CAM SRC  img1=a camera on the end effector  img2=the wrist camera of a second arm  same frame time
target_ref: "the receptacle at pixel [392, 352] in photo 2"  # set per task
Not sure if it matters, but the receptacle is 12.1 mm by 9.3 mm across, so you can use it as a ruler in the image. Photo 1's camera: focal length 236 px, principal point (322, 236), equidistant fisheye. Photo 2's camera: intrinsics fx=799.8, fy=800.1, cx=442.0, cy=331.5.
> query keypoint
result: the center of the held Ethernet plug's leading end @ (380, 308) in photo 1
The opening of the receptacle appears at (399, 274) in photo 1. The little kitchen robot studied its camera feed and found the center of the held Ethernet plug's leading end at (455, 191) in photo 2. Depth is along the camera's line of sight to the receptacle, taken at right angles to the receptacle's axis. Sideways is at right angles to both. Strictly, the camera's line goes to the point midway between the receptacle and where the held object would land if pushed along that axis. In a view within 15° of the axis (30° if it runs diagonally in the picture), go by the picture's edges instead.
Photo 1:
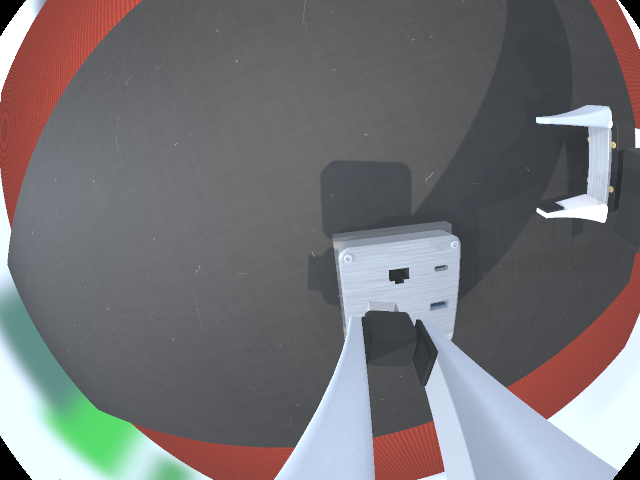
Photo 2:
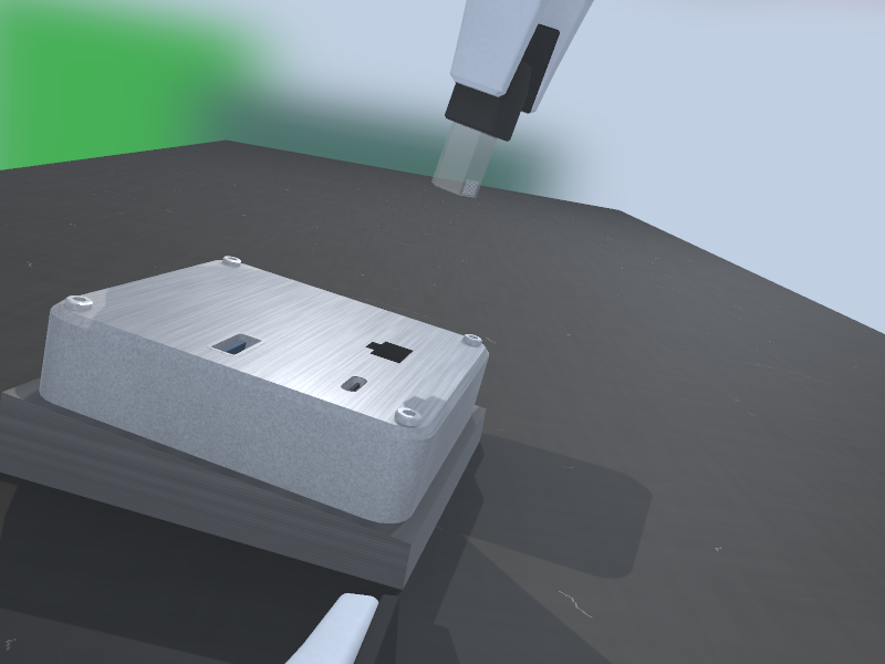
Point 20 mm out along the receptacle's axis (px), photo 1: (408, 288)
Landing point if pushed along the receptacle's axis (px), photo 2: (415, 337)
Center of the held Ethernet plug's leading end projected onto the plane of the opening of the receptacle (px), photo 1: (370, 276)
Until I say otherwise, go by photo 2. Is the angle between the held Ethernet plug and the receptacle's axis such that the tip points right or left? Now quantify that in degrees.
Left, 4.7°
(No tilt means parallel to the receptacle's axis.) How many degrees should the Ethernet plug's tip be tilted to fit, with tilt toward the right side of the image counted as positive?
4.7°
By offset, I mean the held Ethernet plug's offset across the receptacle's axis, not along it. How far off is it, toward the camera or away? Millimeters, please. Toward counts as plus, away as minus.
-17 mm
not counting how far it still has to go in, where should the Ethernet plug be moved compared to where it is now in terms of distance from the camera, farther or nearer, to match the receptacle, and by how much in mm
nearer, 17 mm
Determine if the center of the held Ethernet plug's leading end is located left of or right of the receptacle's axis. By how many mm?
Right, 4 mm
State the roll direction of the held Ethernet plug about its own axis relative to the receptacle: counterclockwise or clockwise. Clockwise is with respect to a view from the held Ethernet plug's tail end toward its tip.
Clockwise
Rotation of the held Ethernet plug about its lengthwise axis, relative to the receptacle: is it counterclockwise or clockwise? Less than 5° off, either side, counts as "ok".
Clockwise
